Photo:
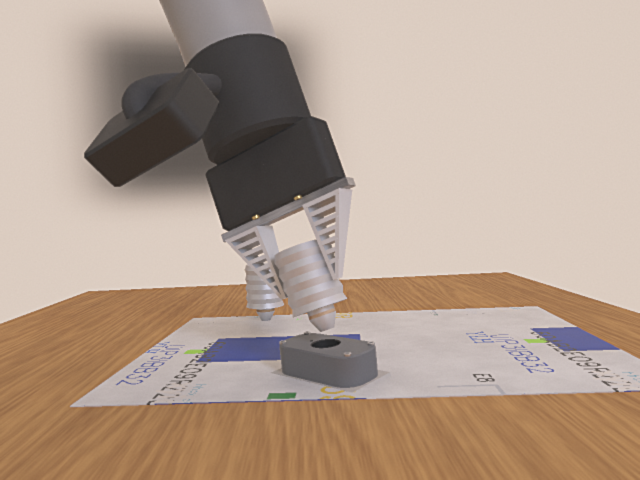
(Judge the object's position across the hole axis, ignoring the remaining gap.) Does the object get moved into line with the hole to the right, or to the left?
left
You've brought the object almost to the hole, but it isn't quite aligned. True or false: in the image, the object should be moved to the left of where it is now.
True
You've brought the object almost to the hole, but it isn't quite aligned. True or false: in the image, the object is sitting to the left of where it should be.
False
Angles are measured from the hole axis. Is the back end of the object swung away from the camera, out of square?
Yes
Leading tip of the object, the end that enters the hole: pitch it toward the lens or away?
Away
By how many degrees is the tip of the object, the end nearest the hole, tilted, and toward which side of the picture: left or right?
13° to the right
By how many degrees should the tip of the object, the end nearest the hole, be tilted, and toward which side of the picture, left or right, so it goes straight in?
13° to the left
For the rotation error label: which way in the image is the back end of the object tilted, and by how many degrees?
Left, 13°
